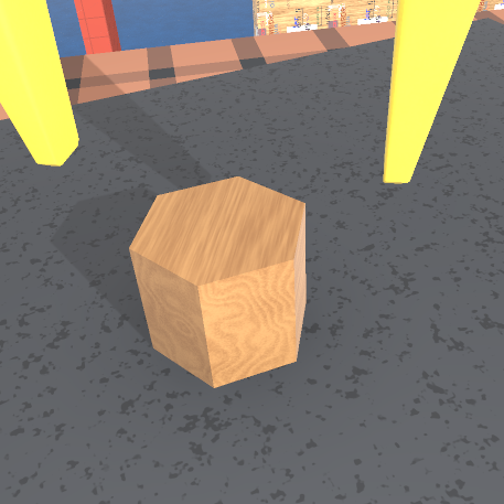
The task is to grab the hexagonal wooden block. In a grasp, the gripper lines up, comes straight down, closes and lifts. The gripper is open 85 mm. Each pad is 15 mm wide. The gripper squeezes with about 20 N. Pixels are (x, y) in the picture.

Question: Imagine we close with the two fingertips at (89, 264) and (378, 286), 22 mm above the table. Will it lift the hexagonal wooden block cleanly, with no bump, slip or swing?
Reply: Yes.
